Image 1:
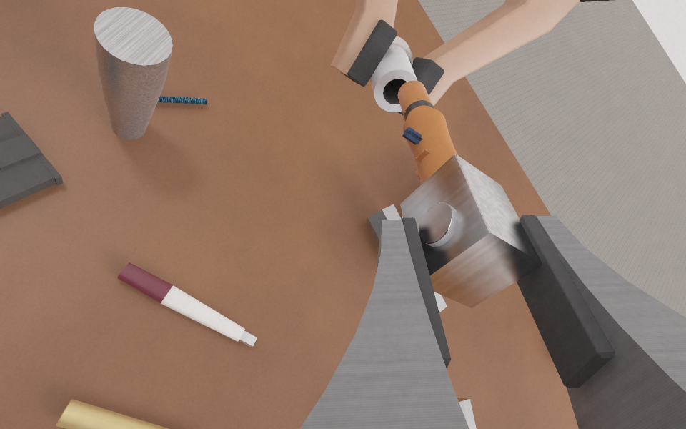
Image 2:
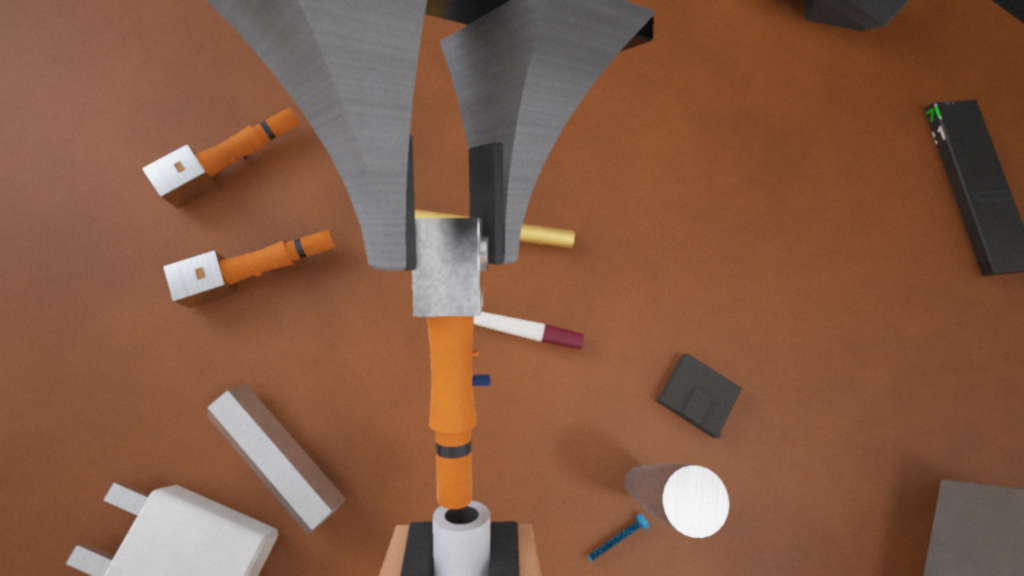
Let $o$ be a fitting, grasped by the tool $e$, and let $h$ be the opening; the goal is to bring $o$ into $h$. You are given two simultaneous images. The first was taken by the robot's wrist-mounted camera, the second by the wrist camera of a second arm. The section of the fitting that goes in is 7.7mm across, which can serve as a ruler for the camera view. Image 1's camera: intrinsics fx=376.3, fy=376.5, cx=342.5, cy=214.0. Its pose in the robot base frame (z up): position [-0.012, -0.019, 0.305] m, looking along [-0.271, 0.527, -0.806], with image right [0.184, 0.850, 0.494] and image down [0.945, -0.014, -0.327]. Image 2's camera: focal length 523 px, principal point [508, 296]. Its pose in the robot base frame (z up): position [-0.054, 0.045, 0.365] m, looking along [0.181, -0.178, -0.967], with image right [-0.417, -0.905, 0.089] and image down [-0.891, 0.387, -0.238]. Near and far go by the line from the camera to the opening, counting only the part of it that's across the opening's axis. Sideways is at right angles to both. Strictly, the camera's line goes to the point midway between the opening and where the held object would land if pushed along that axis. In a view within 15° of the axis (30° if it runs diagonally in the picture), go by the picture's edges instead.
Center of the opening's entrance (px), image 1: [396, 91]
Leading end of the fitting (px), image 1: [411, 93]
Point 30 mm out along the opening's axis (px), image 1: [414, 150]
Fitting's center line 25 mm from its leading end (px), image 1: [430, 143]
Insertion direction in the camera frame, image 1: [-0.03, -0.69, 0.72]
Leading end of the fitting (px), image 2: [454, 500]
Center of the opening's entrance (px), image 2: [461, 514]
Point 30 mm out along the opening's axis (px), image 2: [460, 389]
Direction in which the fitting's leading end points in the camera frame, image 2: [0.01, 0.99, 0.14]
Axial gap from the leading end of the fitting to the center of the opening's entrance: 5.7 mm
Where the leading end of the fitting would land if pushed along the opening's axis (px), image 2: [455, 524]
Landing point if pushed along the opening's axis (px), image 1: [408, 84]
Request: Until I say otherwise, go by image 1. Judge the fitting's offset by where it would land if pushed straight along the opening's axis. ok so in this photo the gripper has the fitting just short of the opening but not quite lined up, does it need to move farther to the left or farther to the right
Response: farther to the left
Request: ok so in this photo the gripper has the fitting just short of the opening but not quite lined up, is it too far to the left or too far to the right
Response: too far to the right
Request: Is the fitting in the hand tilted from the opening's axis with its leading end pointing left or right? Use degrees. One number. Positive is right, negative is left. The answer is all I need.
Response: 0
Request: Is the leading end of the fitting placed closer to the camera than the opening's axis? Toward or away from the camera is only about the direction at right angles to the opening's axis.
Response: Yes
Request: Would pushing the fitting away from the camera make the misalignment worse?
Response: No
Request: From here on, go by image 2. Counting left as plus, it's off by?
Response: 1.5 mm
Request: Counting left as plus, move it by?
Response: -1.5 mm
